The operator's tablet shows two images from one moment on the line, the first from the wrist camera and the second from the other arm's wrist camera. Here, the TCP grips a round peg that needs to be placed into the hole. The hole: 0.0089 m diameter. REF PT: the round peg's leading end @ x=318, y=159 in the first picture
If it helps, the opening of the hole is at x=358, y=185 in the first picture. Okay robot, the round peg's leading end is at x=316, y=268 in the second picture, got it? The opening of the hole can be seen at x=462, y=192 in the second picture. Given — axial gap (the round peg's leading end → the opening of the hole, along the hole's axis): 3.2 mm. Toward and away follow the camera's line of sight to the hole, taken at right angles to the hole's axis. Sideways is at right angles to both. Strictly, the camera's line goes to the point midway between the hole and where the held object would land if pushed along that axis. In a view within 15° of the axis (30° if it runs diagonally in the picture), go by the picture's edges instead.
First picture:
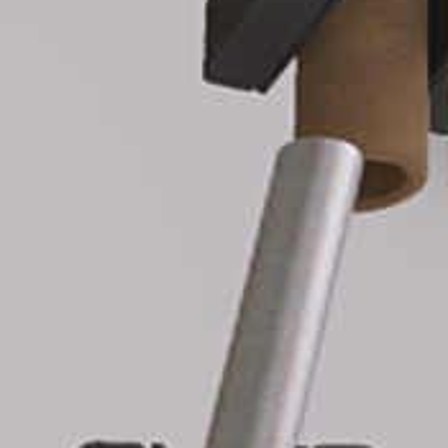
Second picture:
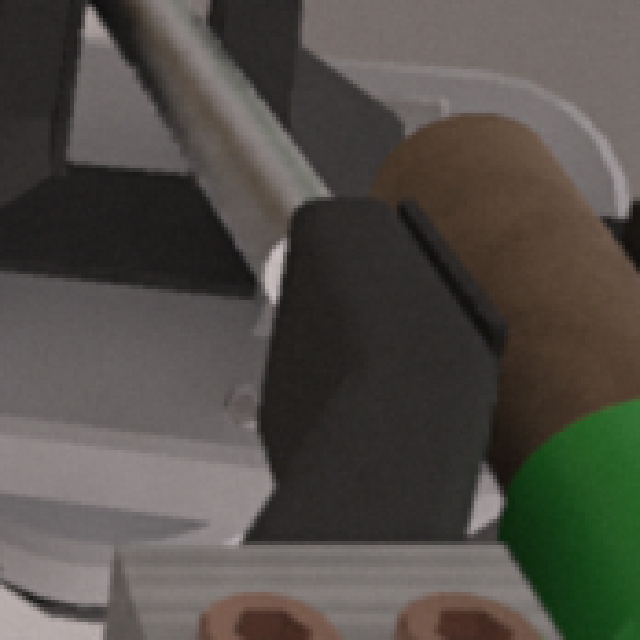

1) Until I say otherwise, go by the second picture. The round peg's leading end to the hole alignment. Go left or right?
right
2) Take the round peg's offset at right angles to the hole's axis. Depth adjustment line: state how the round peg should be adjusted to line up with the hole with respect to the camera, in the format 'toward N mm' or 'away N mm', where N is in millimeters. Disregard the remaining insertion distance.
toward 3 mm
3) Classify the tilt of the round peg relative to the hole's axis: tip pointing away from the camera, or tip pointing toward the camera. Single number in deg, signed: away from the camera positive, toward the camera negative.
7.2
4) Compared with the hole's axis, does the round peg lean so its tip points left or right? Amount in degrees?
right, 6.7°
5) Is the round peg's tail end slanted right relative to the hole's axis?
no
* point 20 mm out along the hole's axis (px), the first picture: x=357, y=357
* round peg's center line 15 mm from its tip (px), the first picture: x=287, y=292
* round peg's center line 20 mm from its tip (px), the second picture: x=232, y=144
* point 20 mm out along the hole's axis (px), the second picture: x=397, y=80
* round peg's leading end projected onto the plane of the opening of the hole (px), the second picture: x=324, y=289
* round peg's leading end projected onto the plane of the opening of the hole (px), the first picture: x=319, y=132
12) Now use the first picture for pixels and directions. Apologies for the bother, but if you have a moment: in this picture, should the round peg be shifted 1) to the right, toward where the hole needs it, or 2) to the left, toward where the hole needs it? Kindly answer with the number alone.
1
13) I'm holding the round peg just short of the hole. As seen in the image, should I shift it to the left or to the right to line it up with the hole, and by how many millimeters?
To the right, 4 mm
